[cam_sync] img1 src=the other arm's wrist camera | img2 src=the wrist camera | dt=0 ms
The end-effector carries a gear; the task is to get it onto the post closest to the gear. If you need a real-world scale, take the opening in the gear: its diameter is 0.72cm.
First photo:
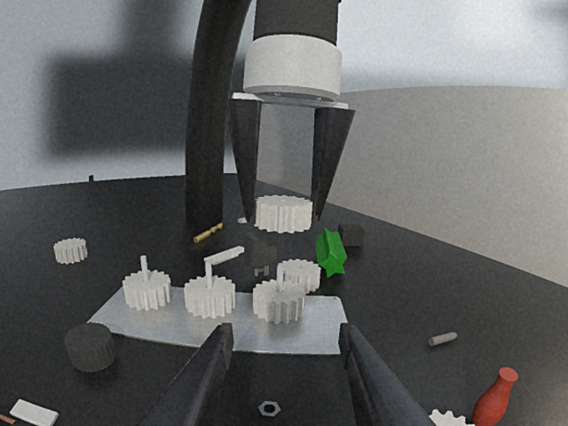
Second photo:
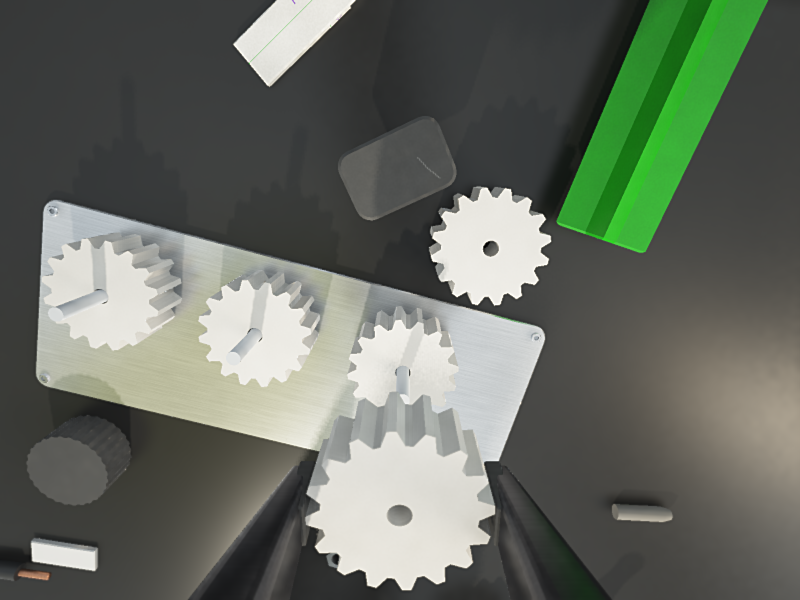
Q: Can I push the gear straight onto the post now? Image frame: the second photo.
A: Yes. It's lined up and straight, so push it straight on.
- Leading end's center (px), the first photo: (282, 224)
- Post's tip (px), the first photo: (280, 266)
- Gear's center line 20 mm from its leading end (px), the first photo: (283, 203)
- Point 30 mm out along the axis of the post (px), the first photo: (281, 236)
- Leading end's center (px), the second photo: (400, 464)
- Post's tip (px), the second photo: (402, 400)
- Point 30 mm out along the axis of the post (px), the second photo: (401, 443)
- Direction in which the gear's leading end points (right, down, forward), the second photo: [0.01, -0.27, 0.96]
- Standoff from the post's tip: 41.9 mm
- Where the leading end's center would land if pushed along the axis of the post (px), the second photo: (401, 400)
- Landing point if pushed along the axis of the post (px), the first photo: (280, 266)
